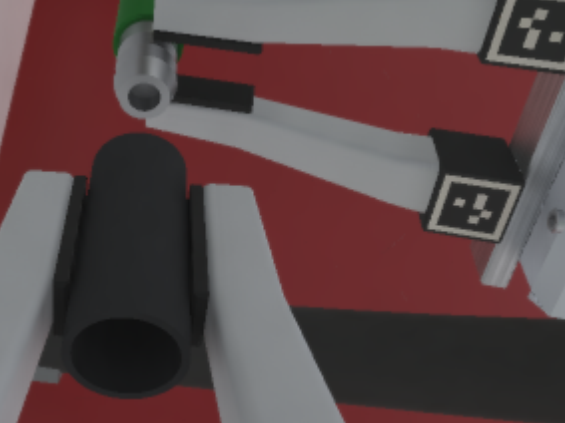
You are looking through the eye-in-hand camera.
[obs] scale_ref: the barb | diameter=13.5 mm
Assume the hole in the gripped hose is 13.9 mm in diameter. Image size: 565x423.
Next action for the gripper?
It's lined up and straight, so guide it straight on.
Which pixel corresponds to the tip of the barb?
(144, 97)
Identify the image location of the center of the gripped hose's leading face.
(139, 170)
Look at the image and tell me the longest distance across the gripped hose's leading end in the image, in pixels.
94 px
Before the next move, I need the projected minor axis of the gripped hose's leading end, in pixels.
76 px
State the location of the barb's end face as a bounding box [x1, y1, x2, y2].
[118, 74, 170, 119]
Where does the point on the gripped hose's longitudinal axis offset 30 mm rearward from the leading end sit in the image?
(129, 302)
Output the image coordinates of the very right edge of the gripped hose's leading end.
(186, 174)
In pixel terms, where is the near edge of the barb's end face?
(145, 74)
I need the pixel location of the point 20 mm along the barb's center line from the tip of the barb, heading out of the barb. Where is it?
(140, 153)
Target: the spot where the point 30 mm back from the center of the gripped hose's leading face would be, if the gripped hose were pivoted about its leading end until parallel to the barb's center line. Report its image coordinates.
(129, 302)
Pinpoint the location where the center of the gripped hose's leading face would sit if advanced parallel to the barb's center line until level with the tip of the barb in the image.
(144, 96)
